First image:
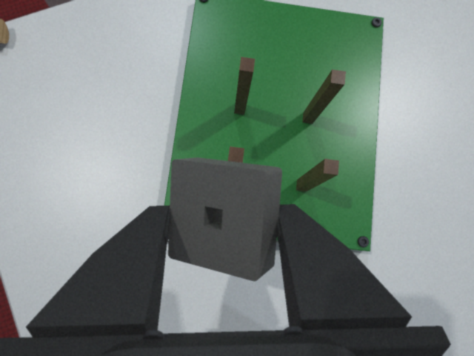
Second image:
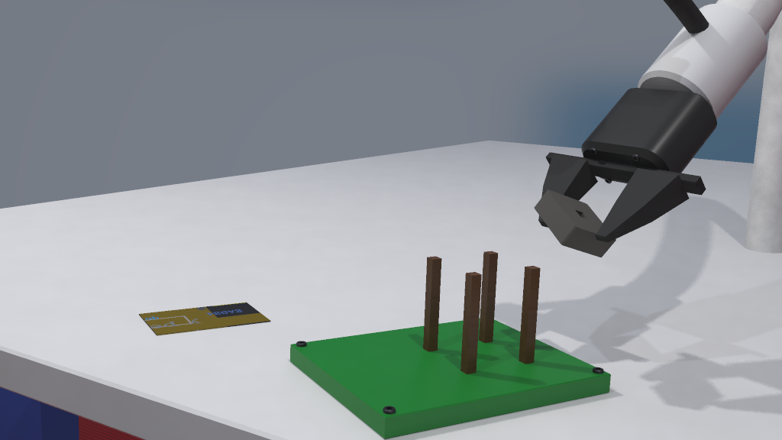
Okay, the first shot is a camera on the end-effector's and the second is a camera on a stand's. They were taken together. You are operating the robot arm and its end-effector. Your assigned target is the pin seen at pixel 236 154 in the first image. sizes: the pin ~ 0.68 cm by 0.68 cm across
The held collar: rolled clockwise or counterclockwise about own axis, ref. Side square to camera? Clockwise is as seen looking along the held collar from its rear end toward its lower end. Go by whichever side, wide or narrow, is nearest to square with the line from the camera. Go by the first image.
clockwise
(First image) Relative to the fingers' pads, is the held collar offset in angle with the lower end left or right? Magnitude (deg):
right, 30°
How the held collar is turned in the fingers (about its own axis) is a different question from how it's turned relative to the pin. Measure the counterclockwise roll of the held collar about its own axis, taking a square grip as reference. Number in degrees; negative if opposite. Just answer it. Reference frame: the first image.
-5
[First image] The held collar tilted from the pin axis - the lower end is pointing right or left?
right
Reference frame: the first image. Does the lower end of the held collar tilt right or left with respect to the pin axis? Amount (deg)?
right, 30°
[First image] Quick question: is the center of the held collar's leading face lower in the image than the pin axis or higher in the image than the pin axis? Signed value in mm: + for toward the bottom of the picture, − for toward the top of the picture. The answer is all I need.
27.0
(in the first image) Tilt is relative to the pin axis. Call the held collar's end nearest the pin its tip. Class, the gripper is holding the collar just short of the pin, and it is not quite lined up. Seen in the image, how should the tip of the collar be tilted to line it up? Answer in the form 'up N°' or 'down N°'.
down 14°
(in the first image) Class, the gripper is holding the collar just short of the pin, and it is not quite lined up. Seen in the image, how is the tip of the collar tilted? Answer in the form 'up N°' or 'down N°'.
up 14°
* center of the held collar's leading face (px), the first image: [232, 210]
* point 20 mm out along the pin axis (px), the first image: [238, 143]
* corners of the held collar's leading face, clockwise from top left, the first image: [194, 156], [283, 167], [274, 268], [189, 247]
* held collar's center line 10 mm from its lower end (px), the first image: [220, 215]
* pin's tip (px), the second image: [532, 267]
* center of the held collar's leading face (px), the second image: [567, 232]
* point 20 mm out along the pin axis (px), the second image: [534, 235]
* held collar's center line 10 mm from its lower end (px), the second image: [577, 220]
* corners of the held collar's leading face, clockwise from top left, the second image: [532, 206], [573, 220], [602, 258], [561, 245]
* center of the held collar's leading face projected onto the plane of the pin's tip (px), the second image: [565, 263]
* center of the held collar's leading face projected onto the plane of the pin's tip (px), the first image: [231, 214]
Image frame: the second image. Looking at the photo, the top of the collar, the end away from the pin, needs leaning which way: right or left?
left
